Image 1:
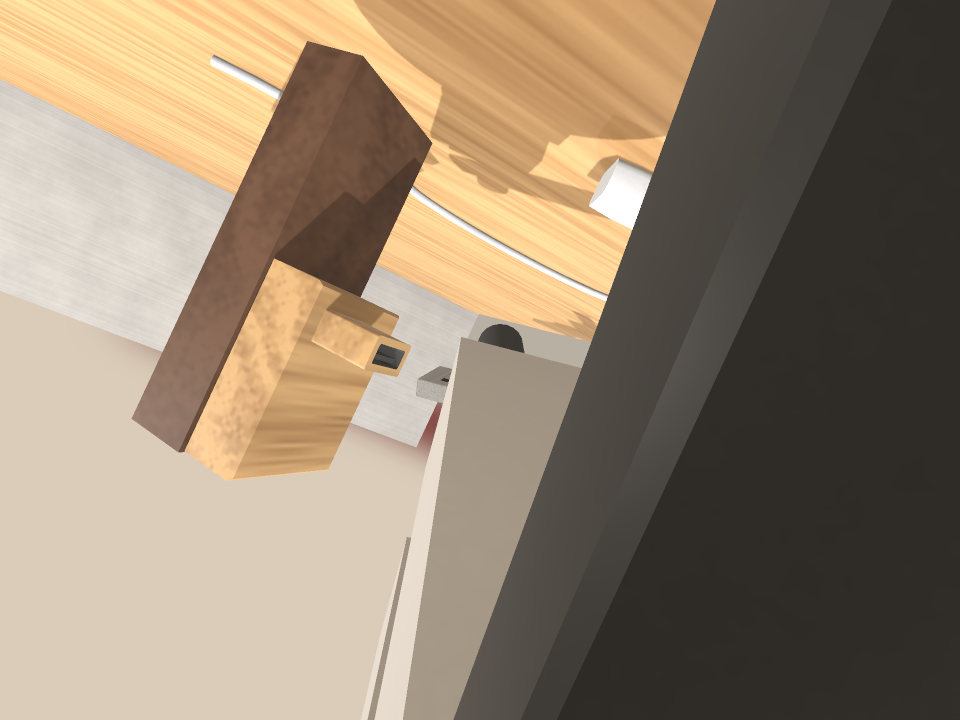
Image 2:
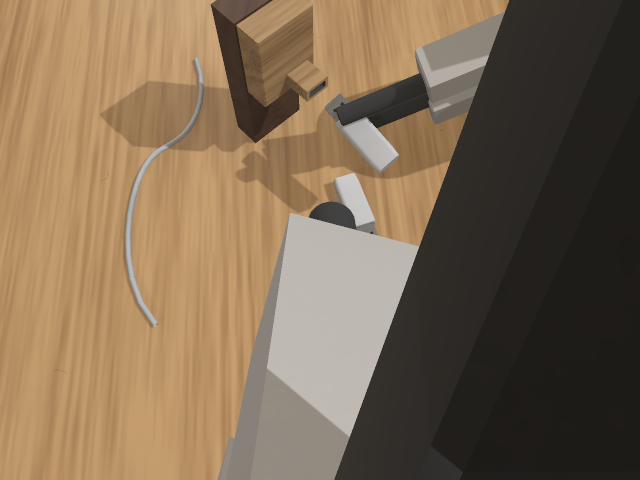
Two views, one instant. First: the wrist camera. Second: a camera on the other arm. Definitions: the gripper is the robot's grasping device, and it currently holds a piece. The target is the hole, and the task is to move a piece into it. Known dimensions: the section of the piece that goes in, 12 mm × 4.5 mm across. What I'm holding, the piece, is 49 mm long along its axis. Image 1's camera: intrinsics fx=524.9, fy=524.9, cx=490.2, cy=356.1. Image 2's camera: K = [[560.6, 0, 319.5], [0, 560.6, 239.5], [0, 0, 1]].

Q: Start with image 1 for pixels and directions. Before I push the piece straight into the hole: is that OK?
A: Not yet. Swing the piece's rear end 12 deg toward the bottom of the picture, pivoting on its tip. Twist it 21 deg clockwise, as seen from its rear end. Shift the piece 0.7 mm toward the top of the picture. Then slide it straight in.
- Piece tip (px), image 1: [427, 380]
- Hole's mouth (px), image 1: [389, 357]
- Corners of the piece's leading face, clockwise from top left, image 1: [417, 378], [439, 365], [437, 382], [415, 396]
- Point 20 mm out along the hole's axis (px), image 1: [455, 391]
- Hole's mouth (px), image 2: [317, 89]
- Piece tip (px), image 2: [332, 101]
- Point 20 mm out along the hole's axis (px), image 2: [341, 109]
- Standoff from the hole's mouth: 12.4 mm
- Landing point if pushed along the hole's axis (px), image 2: [317, 88]
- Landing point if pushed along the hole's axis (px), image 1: [387, 359]
